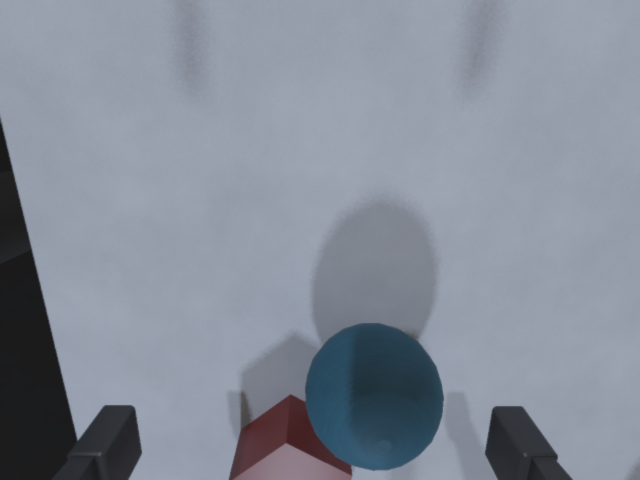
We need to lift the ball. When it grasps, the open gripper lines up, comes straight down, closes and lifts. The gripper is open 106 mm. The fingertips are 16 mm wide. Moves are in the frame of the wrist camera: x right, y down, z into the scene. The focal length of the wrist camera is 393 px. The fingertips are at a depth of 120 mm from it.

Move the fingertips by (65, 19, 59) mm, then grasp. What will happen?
A finger hits the ball on the way in.

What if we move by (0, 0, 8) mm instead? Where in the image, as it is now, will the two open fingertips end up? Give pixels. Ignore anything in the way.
(151, 417) and (476, 418)

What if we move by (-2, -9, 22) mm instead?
(162, 374) and (456, 375)
